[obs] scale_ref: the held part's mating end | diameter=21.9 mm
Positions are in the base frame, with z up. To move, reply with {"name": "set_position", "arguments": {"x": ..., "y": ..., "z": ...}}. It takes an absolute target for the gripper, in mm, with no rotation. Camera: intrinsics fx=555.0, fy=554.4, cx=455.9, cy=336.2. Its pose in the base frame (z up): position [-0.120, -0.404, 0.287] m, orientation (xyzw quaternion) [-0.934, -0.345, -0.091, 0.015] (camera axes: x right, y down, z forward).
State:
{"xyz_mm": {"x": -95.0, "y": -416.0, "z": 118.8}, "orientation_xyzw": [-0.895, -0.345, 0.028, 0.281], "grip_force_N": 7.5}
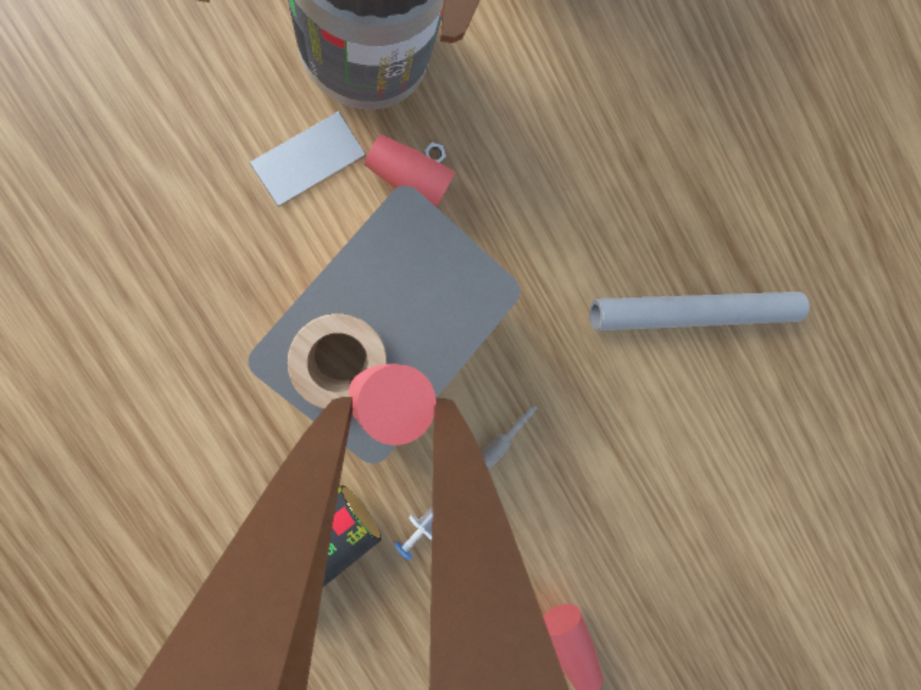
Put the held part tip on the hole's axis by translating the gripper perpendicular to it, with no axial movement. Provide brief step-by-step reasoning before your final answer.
Now at {"x": -95.0, "y": -416.0, "z": 118.8}
Move by {"x": -15.9, "y": -0.1, "z": 0.0}
x: -95.0 - 15.9 = -110.9
y: -416.0 - 0.1 = -416.1
z: 118.8 + 0.0 = 118.8
Answer: {"name": "set_position", "arguments": {"x": -110.9, "y": -416.1, "z": 118.8}}
